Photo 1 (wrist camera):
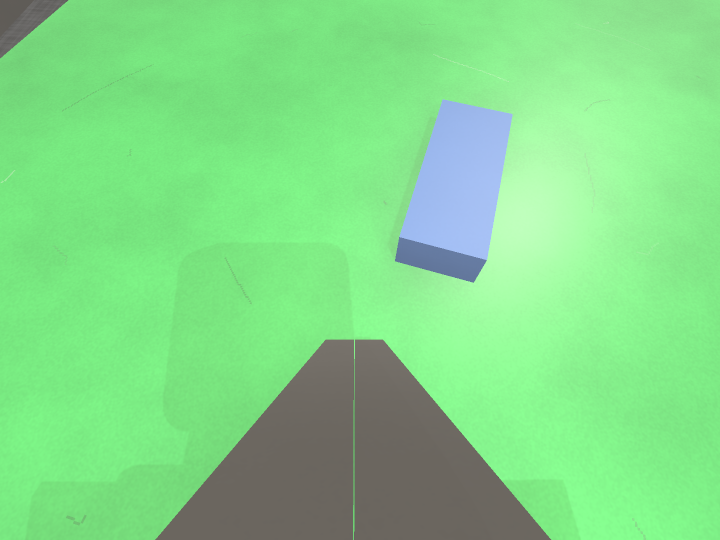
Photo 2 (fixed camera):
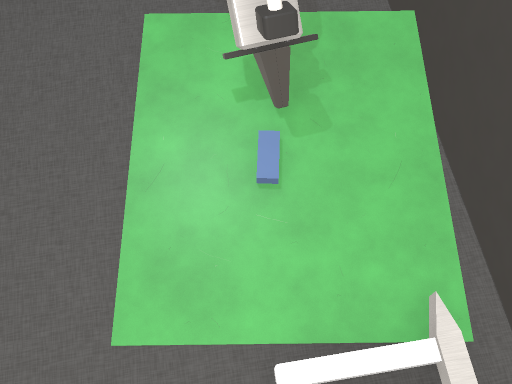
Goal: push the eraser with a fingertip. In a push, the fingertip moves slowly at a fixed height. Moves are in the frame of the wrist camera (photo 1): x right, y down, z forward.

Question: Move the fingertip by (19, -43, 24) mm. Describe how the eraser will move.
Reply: It slides, and turns clockwise by about 5° (seen from above).
